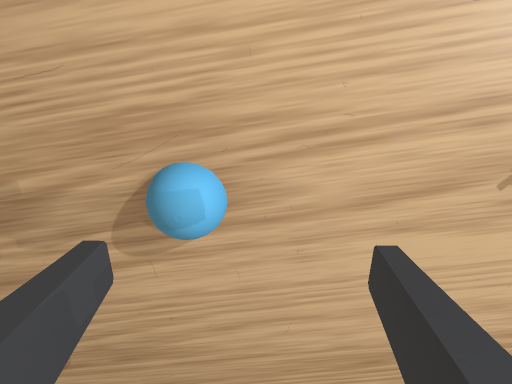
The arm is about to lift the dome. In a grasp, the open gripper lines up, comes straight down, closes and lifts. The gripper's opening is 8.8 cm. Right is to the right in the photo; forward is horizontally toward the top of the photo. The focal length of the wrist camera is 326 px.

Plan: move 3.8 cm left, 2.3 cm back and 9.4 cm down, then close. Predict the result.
It's held firmly, and lifts cleanly.
